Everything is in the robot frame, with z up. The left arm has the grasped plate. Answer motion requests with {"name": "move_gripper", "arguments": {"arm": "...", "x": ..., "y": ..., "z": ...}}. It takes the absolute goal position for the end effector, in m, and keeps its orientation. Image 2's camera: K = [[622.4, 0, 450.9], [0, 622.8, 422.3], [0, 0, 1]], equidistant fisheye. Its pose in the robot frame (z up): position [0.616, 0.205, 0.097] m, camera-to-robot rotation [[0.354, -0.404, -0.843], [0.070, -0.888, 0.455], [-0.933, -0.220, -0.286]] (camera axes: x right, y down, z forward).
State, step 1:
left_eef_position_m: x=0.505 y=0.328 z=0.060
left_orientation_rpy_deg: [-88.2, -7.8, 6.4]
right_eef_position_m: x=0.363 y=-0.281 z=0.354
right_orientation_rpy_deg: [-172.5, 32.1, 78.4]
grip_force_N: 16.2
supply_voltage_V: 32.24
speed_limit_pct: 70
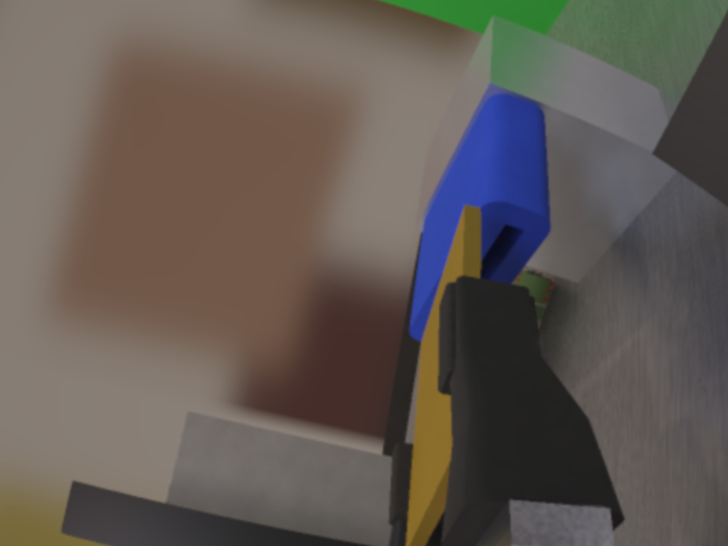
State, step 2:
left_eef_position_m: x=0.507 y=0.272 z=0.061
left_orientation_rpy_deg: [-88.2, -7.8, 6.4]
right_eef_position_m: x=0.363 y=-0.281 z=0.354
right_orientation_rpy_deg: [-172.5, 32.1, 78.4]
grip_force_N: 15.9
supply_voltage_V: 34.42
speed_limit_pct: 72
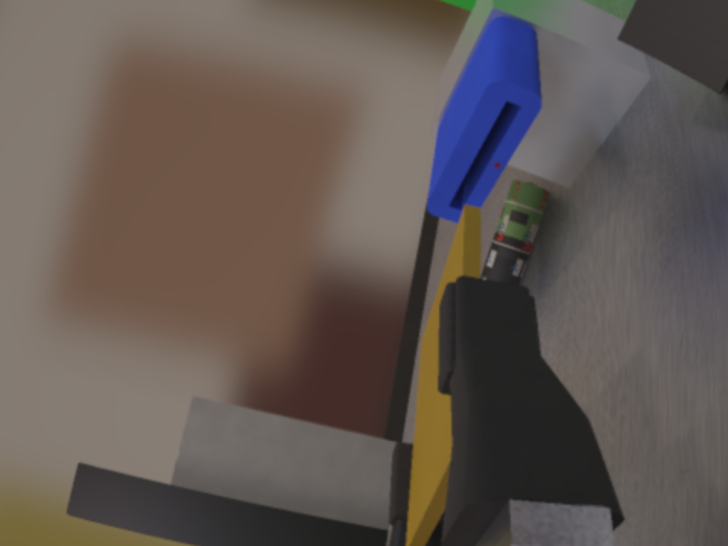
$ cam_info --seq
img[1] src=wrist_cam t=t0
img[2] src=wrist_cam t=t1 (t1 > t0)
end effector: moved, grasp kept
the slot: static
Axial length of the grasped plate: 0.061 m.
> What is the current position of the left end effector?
x=0.507 y=0.272 z=0.061
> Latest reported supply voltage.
34.42 V
